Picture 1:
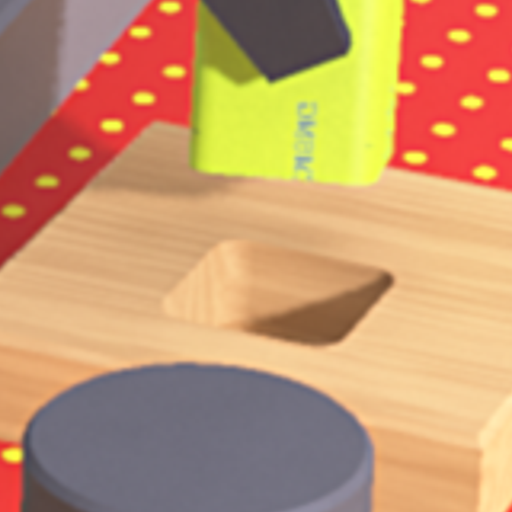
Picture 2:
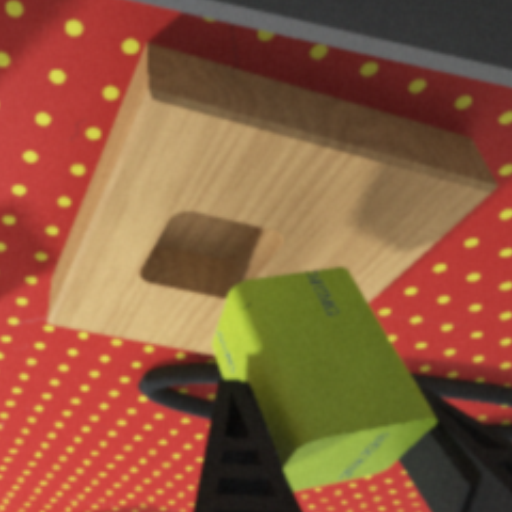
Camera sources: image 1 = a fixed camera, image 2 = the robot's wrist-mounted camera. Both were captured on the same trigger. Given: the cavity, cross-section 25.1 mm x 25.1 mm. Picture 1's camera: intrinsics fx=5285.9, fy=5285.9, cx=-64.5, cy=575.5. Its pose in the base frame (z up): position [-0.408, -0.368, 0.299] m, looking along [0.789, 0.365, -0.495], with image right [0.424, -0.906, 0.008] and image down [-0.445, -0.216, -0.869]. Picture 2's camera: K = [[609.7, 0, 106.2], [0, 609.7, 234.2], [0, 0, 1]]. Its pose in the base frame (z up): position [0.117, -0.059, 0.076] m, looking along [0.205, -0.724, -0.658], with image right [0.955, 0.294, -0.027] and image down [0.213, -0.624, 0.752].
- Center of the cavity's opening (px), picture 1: [278, 292]
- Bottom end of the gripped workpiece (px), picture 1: [290, 159]
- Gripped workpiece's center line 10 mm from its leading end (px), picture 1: [295, 83]
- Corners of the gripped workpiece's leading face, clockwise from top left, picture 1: [210, 133], [394, 148], [373, 186], [184, 170]
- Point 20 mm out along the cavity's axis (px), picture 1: [285, 152]
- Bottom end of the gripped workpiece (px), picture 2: [277, 310]
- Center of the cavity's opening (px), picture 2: [208, 258]
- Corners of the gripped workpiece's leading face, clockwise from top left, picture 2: [232, 281], [354, 264], [314, 334], [208, 351]
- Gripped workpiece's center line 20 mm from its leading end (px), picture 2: [320, 401]
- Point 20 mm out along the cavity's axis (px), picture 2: [217, 338]
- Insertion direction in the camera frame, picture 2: [0.03, -0.75, 0.66]
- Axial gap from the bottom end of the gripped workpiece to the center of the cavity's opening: 13.1 mm
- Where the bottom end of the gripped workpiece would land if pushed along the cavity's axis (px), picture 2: [267, 259]
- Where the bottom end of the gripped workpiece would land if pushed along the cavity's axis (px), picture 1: [286, 249]
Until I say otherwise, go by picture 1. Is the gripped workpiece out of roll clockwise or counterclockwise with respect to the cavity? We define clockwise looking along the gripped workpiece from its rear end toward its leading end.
Counterclockwise
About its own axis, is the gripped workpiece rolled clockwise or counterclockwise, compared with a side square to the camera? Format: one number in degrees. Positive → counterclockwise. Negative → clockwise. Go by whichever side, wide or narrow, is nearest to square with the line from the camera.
-6
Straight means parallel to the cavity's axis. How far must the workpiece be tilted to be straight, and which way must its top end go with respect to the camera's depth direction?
13 degrees, top end toward the camera
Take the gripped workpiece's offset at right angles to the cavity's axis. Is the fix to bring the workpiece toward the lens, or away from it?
Toward the lens, 12.7 mm.
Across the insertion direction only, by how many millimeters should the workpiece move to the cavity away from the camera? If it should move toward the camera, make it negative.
-12.7 mm
